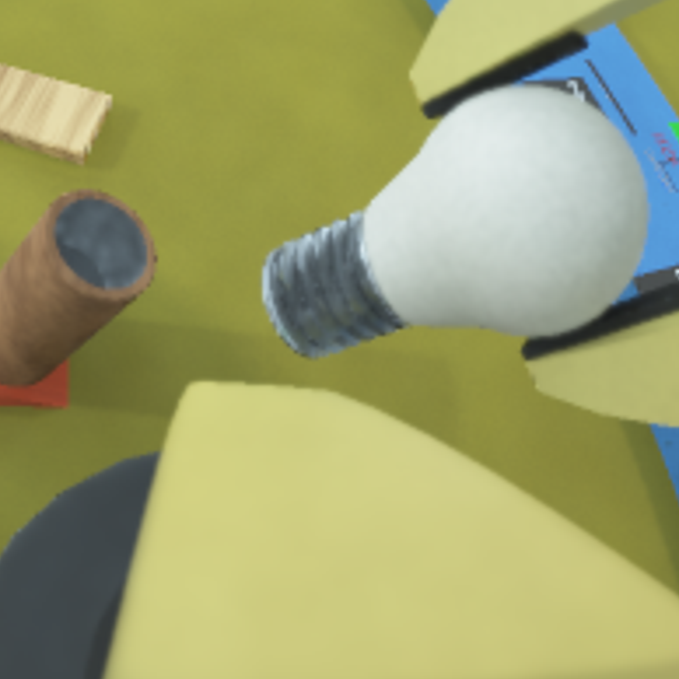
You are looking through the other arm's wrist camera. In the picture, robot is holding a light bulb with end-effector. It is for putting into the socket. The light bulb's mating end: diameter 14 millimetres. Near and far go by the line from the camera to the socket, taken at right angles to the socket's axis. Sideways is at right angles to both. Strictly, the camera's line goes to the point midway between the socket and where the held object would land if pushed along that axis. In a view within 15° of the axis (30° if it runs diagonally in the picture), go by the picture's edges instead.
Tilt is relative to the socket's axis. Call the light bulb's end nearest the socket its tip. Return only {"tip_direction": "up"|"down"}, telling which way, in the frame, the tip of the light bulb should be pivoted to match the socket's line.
{"tip_direction": "down"}
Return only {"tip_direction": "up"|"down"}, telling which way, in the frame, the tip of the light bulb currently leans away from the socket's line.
{"tip_direction": "up"}
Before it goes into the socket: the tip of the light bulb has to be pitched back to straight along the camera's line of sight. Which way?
Away from the lens
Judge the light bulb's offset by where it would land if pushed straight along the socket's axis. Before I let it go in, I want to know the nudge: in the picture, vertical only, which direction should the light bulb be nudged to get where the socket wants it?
Up
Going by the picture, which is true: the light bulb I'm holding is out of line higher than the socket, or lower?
lower
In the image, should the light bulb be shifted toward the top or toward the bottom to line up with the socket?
Toward the top
